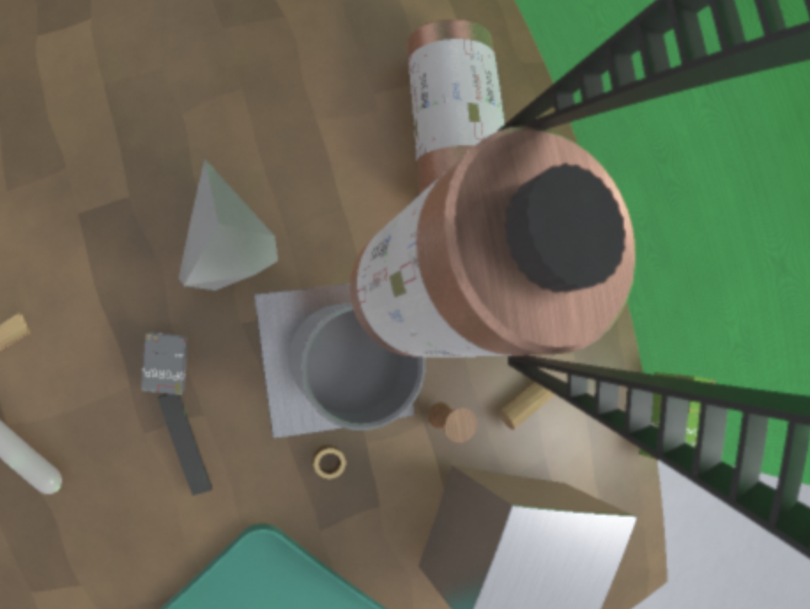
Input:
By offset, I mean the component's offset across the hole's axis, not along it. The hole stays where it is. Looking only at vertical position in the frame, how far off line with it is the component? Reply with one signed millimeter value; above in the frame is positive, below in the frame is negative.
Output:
+44 mm
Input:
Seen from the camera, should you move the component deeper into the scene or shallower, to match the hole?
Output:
Shallower
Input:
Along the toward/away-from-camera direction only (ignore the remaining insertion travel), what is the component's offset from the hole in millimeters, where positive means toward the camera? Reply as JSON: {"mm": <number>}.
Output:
{"mm": -9}
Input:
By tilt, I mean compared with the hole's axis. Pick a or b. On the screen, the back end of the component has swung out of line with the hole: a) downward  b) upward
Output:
b
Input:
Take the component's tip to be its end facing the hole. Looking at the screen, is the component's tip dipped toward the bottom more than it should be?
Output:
Yes
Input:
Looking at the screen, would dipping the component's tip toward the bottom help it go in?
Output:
No
